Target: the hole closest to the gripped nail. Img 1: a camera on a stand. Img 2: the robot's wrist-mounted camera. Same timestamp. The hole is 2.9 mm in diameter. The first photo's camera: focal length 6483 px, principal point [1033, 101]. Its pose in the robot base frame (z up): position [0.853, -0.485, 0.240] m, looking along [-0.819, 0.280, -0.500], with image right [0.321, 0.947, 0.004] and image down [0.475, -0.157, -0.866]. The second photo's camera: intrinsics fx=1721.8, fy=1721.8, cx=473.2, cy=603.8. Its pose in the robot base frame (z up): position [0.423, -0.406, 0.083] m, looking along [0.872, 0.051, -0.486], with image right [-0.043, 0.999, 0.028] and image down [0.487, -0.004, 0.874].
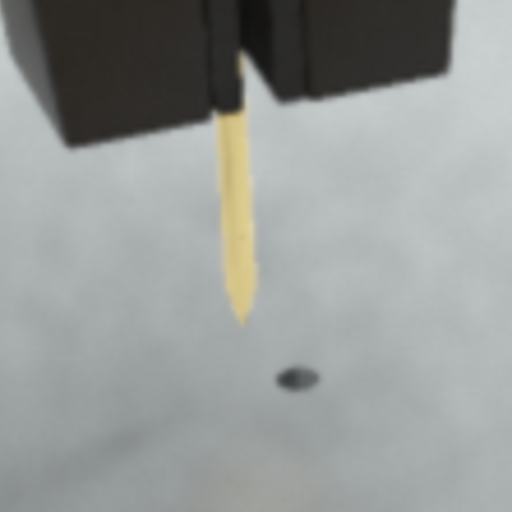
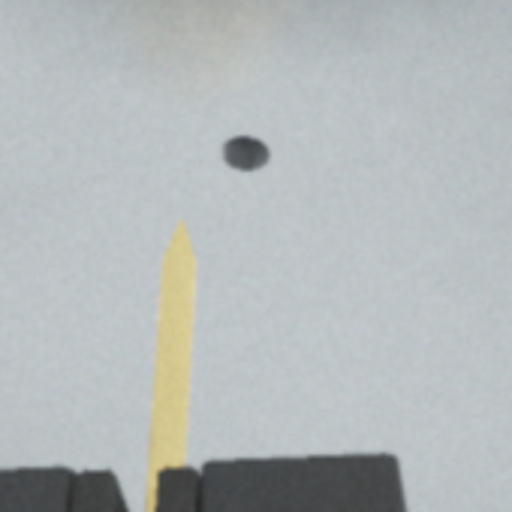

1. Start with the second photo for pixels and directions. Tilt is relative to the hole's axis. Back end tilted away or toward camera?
away
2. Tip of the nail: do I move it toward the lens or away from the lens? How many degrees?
Away from the lens, 2°
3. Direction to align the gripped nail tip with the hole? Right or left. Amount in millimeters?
right, 3.3 mm
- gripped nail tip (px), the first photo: [242, 323]
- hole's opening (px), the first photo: [297, 379]
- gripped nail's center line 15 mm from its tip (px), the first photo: [231, 129]
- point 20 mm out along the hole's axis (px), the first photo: [281, 115]
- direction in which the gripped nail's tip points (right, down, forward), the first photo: [-0.02, 0.85, 0.53]
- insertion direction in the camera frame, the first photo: [0.00, 0.87, 0.50]
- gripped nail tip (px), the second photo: [181, 221]
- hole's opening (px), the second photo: [245, 153]
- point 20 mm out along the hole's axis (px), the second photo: [231, 439]
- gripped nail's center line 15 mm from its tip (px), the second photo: [167, 448]
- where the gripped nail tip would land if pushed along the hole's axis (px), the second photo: [186, 154]
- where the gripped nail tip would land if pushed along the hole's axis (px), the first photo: [247, 388]
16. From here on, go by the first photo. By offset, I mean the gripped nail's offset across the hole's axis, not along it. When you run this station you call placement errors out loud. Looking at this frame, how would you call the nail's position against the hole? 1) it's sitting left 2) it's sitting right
1
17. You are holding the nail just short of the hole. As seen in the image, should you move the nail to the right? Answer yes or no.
Yes
